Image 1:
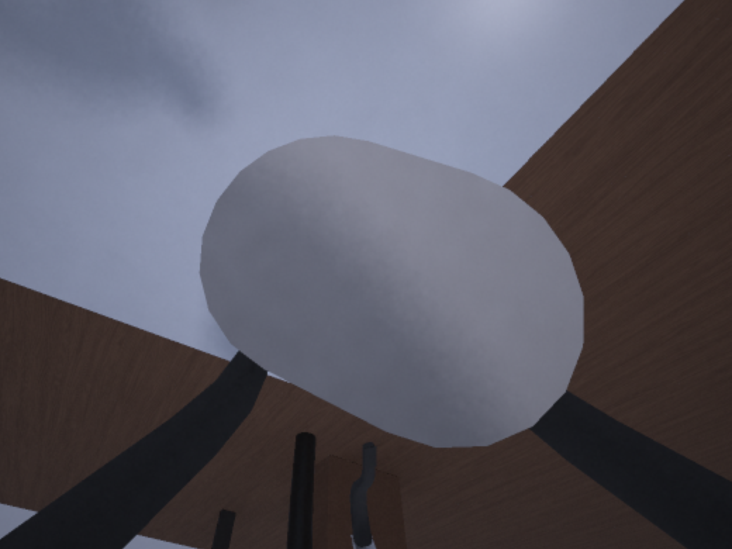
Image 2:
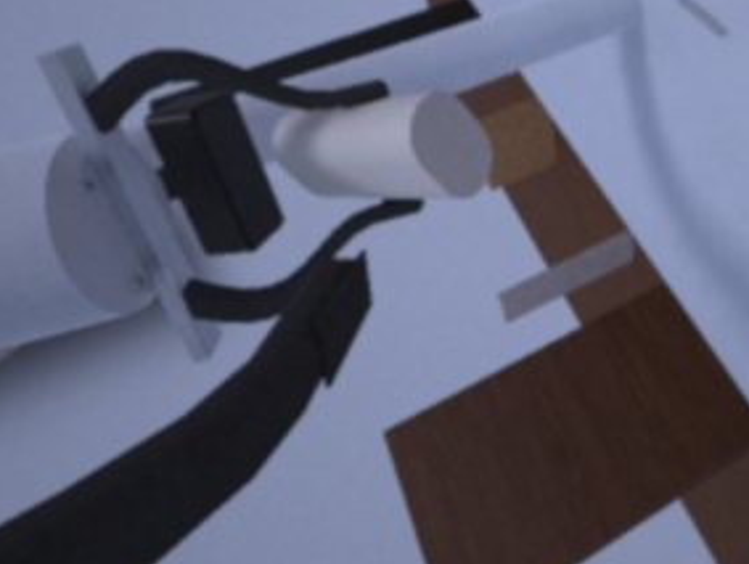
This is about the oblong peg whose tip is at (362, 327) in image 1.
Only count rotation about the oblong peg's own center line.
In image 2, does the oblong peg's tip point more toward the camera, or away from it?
toward
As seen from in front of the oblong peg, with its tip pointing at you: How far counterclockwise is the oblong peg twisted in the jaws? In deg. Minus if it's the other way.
24
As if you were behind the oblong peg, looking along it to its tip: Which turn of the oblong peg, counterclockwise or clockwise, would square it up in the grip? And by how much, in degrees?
24 deg counterclockwise
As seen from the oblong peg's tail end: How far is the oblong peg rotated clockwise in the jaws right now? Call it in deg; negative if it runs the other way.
24
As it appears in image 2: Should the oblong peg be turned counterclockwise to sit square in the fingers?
no
